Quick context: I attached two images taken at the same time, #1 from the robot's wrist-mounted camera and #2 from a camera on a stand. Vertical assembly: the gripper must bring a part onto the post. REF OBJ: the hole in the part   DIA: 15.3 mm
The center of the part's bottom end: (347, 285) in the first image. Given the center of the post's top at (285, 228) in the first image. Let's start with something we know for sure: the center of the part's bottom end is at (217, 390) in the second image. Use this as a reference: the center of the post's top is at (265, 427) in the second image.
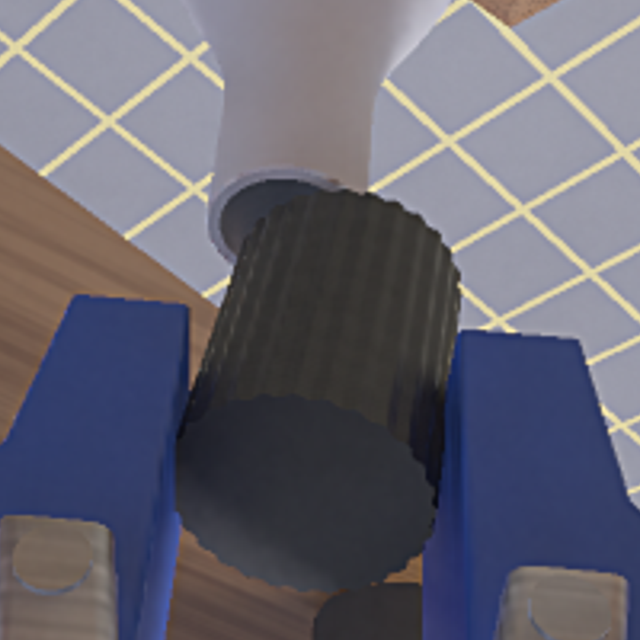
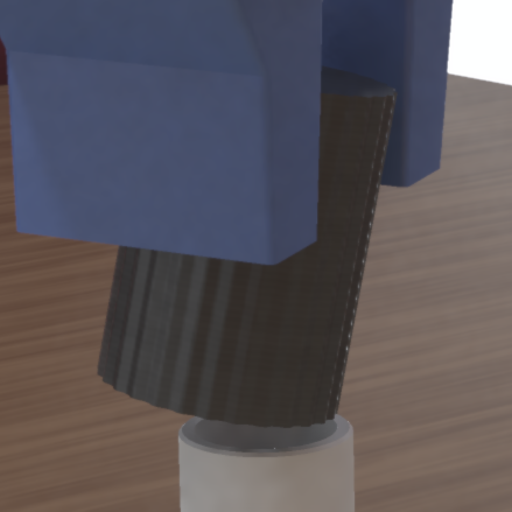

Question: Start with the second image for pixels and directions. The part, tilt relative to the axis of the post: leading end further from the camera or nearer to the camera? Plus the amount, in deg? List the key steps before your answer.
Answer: If it were straight, the part would be seen about 74° from end-on
It's seen about 76° from end-on
Its back end leans 76 - 74 = 2° further from the camera, so its leading end points nearer to the camera
Answer: Nearer, 2 deg
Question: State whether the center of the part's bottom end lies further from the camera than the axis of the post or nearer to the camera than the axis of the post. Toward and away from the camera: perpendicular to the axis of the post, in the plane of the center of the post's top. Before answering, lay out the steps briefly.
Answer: The second image: leading end at (217, 390), post at (265, 427)
The first image: leading end at (347, 285), post at (285, 228)
Let g be the gap along the axis, d the offset away from the second image's camera, and s the offset to the right in the second image
s ≈ -3.8 mm
In the second image it looks 3.0 mm out along the axis: 0.96 g + 0.29 d = 3.0
In the first image it looks 5.6 mm across the axis (right is positive): -0.91 d - 0.42 s = 5.6
Solving: g = 4.5 mm, d = -4.4 mm
Answer: Nearer
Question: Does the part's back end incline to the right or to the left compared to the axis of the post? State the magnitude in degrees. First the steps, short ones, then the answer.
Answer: Leading end at (217, 390)
10 mm back along its center line: (239, 266)
If it were straight, that would be at (214, 265)
The difference has a component of 25.4 px to the right
At about 12.89 px/mm, that's 25.4 / 12.89 = 2.0 mm
Its back end leans asin(2.0 / 10) = 12° that way, so its leading end points to the left
Answer: Right, 12 deg
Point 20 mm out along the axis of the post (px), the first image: (267, 410)
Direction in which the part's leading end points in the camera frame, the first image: [0.21, -0.59, 0.78]
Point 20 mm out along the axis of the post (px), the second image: (260, 182)
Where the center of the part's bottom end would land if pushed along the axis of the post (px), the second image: (218, 445)
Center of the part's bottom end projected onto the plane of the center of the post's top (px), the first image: (349, 247)
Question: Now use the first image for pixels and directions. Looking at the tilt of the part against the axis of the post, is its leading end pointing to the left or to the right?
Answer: Right
